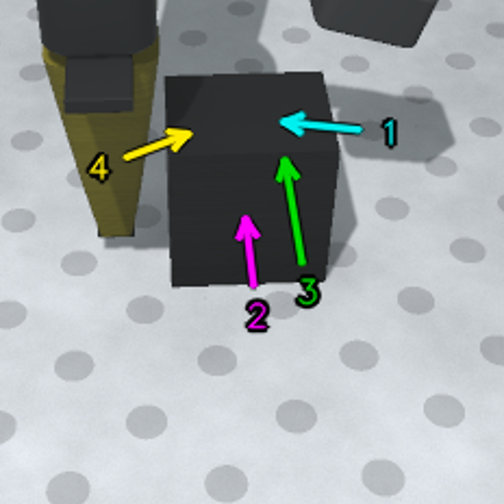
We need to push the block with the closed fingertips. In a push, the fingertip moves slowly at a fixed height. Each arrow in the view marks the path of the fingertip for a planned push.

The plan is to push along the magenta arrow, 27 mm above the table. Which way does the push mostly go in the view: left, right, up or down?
up

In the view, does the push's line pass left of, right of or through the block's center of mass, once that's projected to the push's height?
Through it

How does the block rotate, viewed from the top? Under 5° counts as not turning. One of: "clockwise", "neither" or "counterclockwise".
neither
